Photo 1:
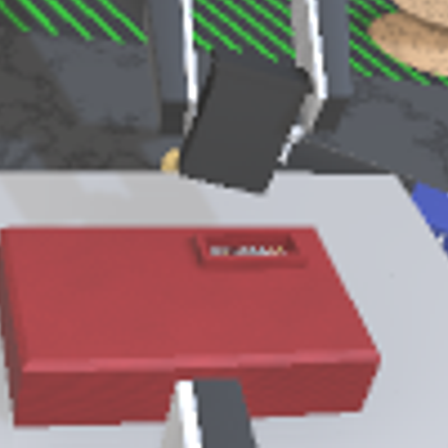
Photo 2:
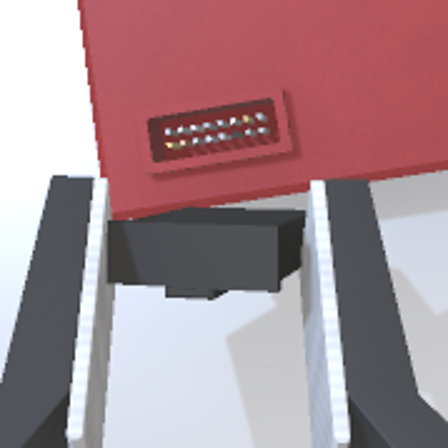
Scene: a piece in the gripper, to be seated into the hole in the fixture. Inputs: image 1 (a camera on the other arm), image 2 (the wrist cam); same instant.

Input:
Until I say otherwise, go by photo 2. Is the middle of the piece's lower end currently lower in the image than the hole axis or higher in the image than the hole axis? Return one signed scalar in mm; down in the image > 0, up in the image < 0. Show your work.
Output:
Leading end at [249, 232], hole at [212, 130]
Gap along the axis ≈ 5.5 mm
Pushed straight in, it lands at [253, 229]
Its miss has a component of 99.0 px down in the image
Scale that way ≈ 6.98 px/mm
Offset = 99.0 / 6.98 = 14.2 mm
=> +14.2
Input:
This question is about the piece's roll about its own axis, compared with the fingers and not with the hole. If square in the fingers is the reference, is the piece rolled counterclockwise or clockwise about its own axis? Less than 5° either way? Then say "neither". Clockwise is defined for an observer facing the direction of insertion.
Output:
neither
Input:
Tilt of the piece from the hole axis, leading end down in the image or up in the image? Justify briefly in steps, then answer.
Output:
Leading end at [249, 232]
20 mm back along its center line: [206, 248]
If it were straight, that would be at [232, 243]
The difference has a component of 5.4 px down in the image
At about 8.68 px/mm, that's 5.4 / 8.68 = 0.6 mm
Its tail end leans asin(0.6 / 20) = 2° that way, so its leading end points up in the image
=> up
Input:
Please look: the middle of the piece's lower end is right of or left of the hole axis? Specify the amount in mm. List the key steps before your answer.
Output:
Leading end at [249, 232], hole at [212, 130]
Gap along the axis ≈ 5.5 mm
Pushed straight in, it lands at [253, 229]
Its miss has a component of 39.9 px right
Scale that way ≈ 6.83 px/mm
Offset = 39.9 / 6.83 = 5.8 mm
=> 5.8 mm right
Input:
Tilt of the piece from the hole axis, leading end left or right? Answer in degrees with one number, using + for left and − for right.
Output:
-9
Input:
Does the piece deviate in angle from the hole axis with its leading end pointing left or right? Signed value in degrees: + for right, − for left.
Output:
+9
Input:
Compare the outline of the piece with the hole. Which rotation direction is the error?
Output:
Clockwise
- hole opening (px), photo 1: [251, 244]
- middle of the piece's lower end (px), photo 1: [220, 178]
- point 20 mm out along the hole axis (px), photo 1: [271, 160]
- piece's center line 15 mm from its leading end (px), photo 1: [244, 117]
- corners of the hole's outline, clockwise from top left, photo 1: [201, 234], [290, 233], [300, 253], [209, 255]
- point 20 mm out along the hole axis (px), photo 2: [190, 125]
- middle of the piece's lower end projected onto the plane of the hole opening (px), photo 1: [215, 200]
